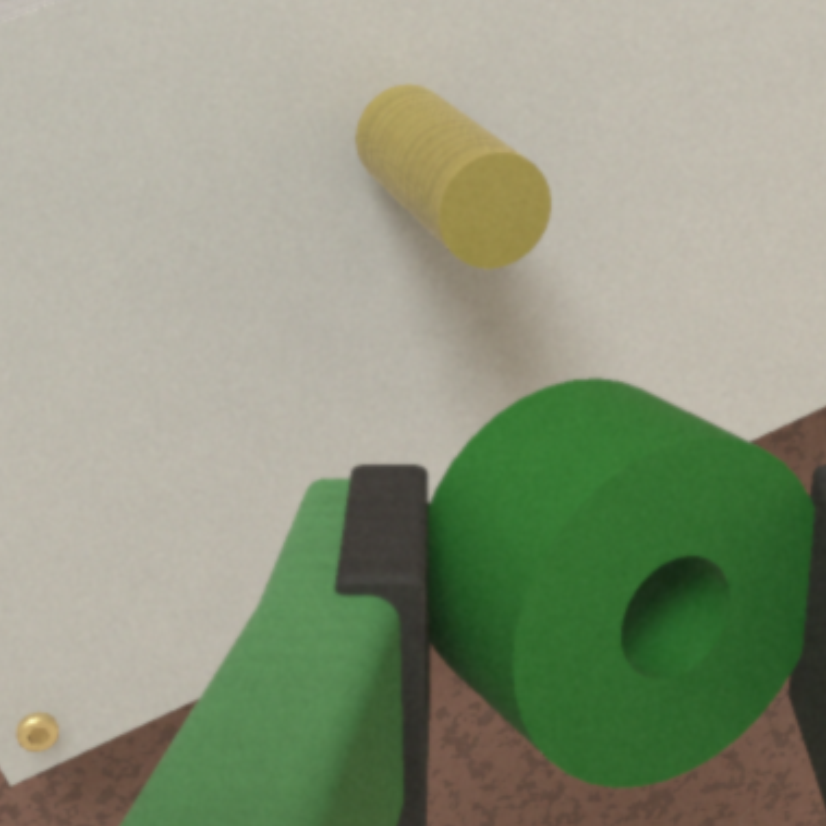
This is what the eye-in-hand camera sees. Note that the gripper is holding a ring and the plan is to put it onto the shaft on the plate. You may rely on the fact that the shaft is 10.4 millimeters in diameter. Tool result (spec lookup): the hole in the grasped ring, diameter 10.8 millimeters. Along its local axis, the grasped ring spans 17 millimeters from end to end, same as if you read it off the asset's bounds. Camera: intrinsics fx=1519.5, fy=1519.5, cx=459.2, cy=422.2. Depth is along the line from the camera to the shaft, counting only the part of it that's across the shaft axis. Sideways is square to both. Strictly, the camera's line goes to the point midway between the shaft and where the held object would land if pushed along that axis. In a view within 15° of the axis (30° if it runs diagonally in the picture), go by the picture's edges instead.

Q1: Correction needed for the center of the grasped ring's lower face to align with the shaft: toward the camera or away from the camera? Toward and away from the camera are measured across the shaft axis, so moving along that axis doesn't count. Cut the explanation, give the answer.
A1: toward

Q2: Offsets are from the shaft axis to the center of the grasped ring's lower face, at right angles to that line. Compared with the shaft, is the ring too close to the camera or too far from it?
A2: Too far

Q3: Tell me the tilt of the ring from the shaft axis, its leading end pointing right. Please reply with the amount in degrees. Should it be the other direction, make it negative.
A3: -10
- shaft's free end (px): (495, 211)
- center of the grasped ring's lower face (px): (564, 540)
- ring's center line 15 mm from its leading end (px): (662, 608)
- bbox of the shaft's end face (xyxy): [439, 152, 551, 268]
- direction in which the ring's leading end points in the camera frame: [-0.48, -0.31, 0.82]
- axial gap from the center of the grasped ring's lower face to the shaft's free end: 8.9 mm
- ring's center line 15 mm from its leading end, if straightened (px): (637, 629)
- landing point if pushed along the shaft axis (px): (526, 495)
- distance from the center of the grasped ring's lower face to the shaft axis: 28.6 mm
